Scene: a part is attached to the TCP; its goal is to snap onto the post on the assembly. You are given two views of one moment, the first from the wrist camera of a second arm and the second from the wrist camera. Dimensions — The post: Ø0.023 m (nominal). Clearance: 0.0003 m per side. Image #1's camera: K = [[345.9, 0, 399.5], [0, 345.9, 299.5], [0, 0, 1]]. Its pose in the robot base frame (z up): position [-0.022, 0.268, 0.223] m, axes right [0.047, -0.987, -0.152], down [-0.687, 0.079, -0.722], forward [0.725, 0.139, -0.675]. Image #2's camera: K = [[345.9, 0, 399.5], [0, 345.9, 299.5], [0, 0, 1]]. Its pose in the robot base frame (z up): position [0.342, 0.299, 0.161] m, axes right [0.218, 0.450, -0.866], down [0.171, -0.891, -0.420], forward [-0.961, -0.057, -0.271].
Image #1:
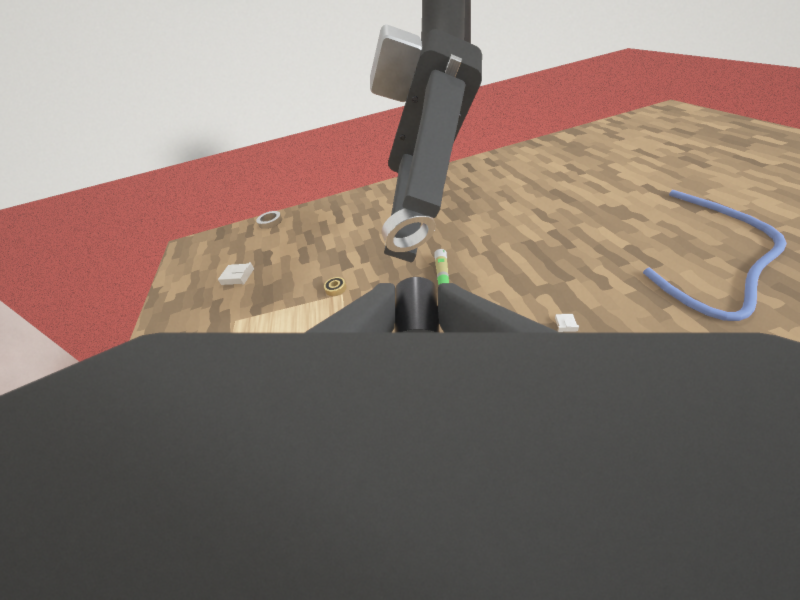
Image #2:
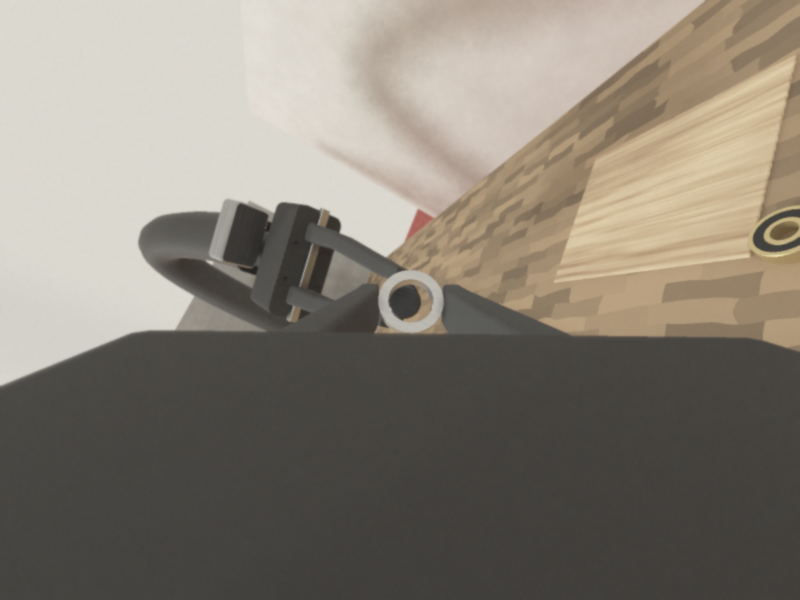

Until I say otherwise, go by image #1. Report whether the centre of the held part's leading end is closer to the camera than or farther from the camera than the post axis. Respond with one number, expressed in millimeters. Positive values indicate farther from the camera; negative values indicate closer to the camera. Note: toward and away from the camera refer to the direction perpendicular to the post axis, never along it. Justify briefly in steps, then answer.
Leading end at [411, 235], post at [415, 287]
Gap along the axis ≈ 41.8 mm
Pushed straight on, it lands at [412, 287]
Its miss has a component of 0.6 px closer to the camera
Scale that way ≈ 1.11 px/mm
Offset = 0.6 / 1.11 = 0.5 mm
=> -0.5
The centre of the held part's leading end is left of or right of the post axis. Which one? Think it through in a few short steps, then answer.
Leading end at [411, 235], post at [415, 287]
Gap along the axis ≈ 41.8 mm
Pushed straight on, it lands at [412, 287]
Its miss has a component of 3.2 px left
Scale that way ≈ 1.79 px/mm
Offset = 3.2 / 1.79 = 1.8 mm
=> left
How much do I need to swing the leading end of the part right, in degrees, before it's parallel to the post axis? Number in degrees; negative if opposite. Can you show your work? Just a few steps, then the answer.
Leading end at [411, 235]
10 mm back along its center line: [405, 223]
If it were straight, that would be at [410, 224]
The difference has a component of 5.2 px left
At about 1.55 px/mm, that's 5.2 / 1.55 = 3.4 mm
Its tail end leans asin(3.4 / 10) = 20° that way, so its leading end points right
=> -20
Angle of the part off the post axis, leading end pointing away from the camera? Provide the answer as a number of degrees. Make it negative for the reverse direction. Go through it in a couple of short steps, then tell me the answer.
Leading end at [411, 235]
10 mm back along its center line: [405, 223]
If it were straight, that would be at [410, 224]
The difference has a component of 2.1 px closer to the camera
At about 1.19 px/mm, that's 2.1 / 1.19 = 1.8 mm
Its tail end leans asin(1.8 / 10) = 10° that way, so its leading end points farther from the camera
=> 10
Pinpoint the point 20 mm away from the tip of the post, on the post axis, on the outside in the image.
[414, 261]
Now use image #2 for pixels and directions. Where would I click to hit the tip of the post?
[404, 302]
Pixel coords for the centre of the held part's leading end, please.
[410, 305]
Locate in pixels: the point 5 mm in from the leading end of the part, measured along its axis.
[410, 302]
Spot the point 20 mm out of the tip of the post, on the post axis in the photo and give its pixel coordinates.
[406, 304]
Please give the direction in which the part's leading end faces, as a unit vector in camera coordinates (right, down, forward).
[-0.01, 0.31, 0.95]
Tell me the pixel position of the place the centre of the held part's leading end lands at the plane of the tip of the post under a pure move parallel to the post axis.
[404, 299]
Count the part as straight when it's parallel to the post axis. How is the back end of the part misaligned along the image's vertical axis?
Tilted up
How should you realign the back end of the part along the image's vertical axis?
Tilt it down
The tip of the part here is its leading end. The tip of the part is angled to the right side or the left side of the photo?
It is angled to the right side.
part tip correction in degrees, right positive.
-3
